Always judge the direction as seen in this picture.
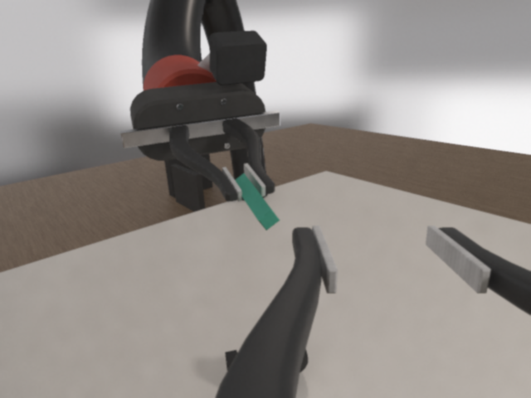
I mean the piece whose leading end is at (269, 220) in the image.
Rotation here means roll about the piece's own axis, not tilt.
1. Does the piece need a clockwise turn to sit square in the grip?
yes

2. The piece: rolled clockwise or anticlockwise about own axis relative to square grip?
anticlockwise
